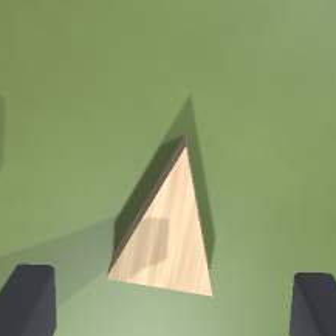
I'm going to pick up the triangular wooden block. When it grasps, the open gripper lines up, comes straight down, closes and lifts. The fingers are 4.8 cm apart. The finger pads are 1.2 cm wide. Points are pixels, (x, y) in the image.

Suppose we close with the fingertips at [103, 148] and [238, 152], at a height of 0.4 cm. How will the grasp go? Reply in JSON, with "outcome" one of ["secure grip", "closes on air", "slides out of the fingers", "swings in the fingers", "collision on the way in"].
{"outcome": "secure grip"}
